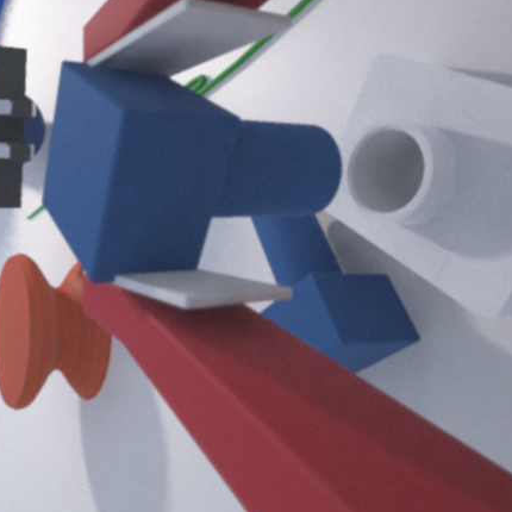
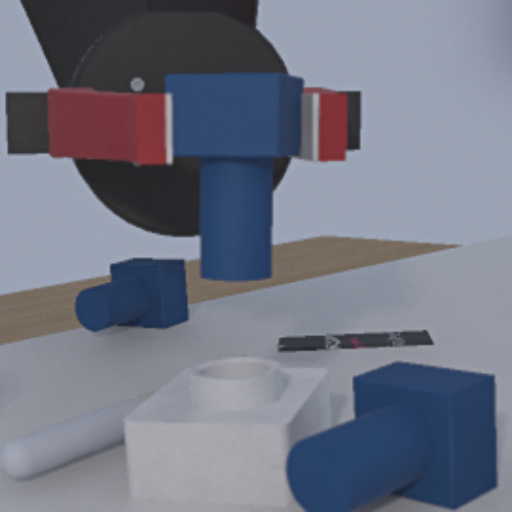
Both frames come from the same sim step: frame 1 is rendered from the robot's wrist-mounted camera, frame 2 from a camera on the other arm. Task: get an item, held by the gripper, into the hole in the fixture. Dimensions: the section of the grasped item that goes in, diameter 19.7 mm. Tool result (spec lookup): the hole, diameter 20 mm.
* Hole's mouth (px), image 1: [383, 170]
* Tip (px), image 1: [306, 170]
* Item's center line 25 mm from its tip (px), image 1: [209, 167]
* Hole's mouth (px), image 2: [234, 367]
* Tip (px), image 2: [235, 276]
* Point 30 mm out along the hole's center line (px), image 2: [227, 259]
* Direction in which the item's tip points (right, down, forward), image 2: [0.00, 0.99, 0.16]
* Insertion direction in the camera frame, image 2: [0.07, 0.98, 0.18]
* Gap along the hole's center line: 25.1 mm
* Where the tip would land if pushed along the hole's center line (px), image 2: [241, 365]
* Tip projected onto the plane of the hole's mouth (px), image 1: [387, 179]
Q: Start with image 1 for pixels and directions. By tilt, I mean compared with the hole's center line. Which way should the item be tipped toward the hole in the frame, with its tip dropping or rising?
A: dropping
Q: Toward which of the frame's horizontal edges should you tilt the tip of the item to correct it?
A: Toward the bottom edge
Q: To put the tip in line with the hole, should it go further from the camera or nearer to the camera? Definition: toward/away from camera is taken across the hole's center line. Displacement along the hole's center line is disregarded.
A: Further
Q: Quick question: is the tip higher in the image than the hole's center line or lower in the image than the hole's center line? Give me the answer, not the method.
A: Lower
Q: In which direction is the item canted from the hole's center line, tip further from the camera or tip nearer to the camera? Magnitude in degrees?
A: 1.3° further
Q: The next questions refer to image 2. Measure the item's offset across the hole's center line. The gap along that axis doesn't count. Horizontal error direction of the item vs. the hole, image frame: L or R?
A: R
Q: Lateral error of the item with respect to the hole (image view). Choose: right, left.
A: Right
